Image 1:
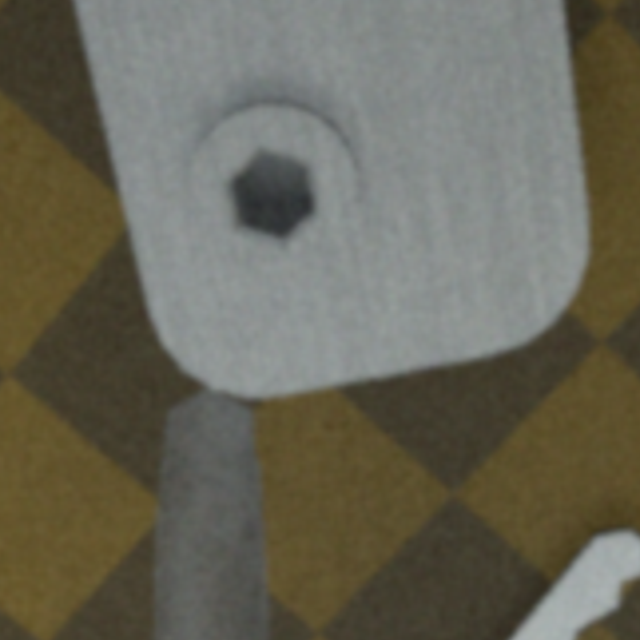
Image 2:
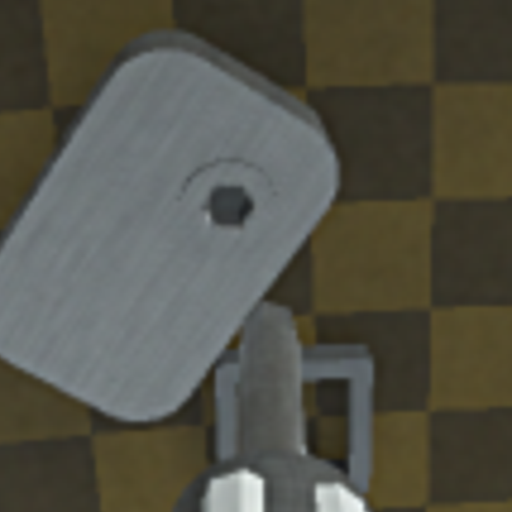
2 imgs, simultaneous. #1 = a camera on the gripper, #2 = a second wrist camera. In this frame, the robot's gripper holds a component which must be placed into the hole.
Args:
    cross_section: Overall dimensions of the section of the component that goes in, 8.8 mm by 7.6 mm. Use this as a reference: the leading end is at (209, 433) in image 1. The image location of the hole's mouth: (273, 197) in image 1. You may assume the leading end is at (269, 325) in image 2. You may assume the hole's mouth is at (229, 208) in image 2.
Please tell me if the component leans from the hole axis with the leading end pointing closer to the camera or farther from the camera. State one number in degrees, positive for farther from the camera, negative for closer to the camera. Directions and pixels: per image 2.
+3

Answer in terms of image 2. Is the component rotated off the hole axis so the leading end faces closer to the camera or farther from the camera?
Farther

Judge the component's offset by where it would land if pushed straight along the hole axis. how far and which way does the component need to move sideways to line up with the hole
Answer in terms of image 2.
3.9 mm left

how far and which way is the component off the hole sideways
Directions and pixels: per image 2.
3.9 mm right

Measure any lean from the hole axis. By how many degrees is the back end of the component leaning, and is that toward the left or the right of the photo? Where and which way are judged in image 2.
3°, toward the left.

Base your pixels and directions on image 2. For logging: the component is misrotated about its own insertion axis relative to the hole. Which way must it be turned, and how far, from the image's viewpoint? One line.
counterclockwise 12 degrees

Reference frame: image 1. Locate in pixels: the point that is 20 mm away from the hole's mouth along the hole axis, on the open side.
(262, 258)

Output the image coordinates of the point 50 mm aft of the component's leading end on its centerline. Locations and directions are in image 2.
(270, 467)

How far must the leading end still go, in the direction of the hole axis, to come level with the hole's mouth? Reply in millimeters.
58.6 mm

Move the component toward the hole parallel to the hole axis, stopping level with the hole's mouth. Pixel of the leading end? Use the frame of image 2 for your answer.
(249, 206)

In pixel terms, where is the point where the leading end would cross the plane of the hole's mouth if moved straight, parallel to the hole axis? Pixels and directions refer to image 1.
(249, 225)

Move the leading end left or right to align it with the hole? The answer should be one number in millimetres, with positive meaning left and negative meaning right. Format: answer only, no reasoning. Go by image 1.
-1.9

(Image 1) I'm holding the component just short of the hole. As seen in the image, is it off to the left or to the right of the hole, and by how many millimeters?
To the left, 1.9 mm
